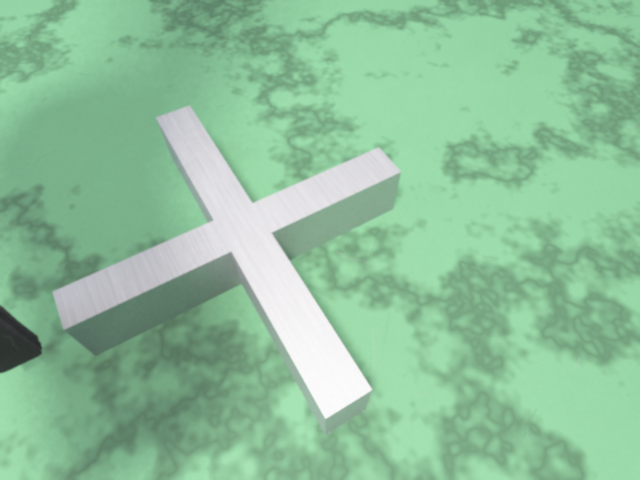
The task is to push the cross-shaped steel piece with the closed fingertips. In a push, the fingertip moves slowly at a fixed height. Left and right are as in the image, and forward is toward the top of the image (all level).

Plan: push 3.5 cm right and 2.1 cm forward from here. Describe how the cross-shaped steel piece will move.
It slides along with almost no turn.
